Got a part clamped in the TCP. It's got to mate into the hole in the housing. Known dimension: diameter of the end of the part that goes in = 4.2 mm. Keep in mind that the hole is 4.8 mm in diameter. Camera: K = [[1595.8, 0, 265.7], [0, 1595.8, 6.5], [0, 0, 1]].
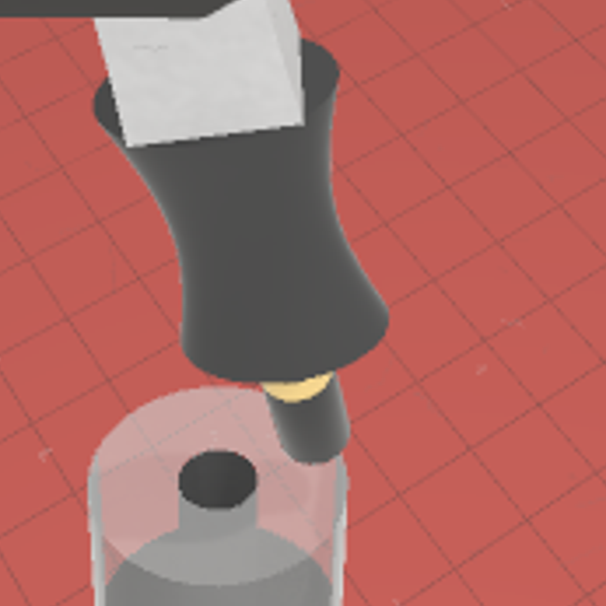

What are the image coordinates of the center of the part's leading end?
[314, 433]
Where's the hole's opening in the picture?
[217, 479]
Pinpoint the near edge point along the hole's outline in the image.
[216, 510]
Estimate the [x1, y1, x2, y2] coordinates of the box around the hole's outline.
[178, 449, 257, 510]
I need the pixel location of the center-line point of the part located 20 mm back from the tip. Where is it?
[255, 227]
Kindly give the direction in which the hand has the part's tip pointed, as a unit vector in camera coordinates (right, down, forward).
[0.17, 0.70, 0.70]
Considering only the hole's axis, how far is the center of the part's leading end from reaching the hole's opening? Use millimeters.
5.2 mm
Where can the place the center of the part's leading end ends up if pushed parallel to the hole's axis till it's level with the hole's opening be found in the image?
[312, 496]
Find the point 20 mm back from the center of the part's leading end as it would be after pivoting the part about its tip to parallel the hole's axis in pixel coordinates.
[324, 154]
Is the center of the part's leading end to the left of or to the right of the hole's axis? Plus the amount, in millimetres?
5.7 mm right
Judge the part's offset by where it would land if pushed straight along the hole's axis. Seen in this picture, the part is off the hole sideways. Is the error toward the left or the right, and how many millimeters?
Toward the right, 5.7 mm
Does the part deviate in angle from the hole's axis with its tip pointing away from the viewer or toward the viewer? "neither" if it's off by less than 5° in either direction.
away
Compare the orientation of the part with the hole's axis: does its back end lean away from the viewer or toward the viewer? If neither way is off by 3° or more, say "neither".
toward
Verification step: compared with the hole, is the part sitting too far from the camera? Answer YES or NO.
NO
